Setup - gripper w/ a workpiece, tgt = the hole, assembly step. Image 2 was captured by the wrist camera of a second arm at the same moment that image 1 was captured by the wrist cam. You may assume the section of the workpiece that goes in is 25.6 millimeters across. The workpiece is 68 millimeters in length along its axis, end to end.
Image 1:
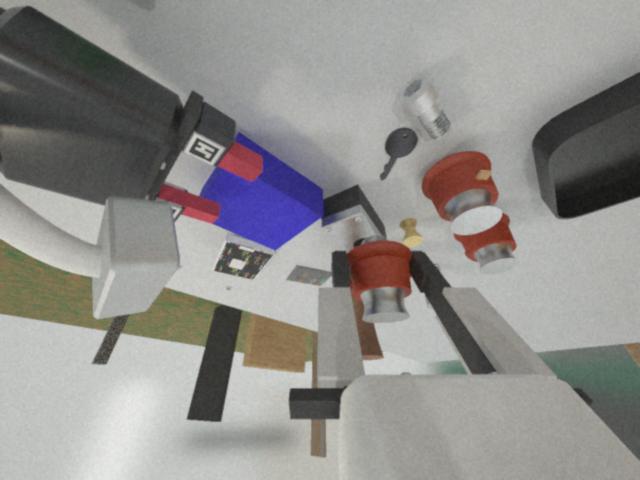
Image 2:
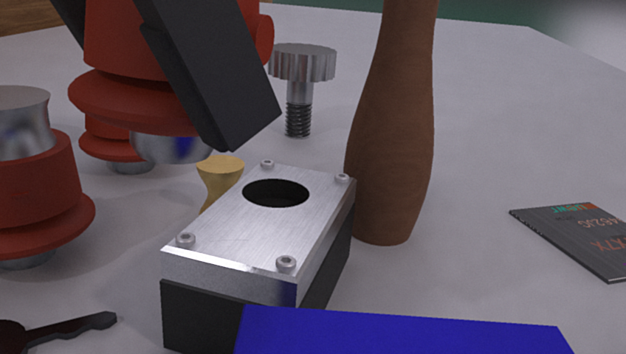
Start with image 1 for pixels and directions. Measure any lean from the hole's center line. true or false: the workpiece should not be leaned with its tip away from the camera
false
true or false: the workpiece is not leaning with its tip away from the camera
true
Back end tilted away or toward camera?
away
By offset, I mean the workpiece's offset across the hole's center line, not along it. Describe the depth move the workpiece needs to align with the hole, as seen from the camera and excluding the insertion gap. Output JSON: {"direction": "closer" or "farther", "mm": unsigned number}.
{"direction": "farther", "mm": 39.5}
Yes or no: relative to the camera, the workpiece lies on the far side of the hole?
No
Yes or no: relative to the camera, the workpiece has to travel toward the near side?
No
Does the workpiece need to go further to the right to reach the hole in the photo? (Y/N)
N
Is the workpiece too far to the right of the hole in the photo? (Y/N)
Y
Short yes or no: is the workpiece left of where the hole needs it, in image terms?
No
